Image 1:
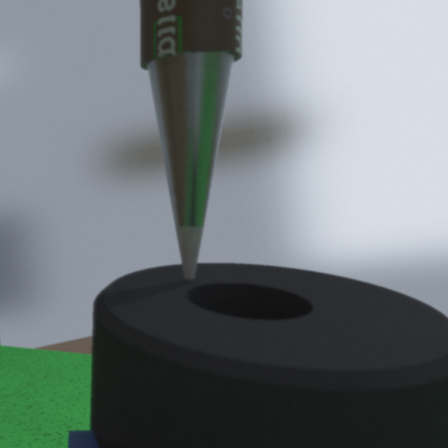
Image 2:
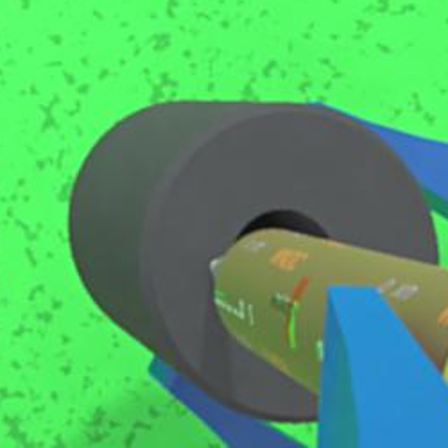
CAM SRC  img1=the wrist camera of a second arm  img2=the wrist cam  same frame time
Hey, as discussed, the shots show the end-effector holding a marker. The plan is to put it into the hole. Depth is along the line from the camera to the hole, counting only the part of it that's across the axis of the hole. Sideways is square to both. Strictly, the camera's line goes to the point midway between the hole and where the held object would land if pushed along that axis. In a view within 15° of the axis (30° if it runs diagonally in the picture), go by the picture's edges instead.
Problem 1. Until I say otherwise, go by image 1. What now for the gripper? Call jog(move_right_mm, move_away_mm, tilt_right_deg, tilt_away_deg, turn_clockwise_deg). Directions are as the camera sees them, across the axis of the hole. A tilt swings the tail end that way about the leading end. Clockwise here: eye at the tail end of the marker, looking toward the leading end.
jog(9.7, -7.8, 4, -7, 0)
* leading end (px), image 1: (189, 278)
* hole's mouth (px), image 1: (247, 299)
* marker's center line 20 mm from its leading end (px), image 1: (189, 168)
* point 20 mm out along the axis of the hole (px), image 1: (258, 178)
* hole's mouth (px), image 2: (283, 266)
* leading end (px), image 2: (215, 266)
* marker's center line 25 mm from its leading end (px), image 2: (252, 282)
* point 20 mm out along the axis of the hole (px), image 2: (335, 285)
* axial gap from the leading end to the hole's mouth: 0.7 mm
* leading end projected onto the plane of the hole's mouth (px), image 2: (214, 265)
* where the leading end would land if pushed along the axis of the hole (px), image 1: (189, 281)
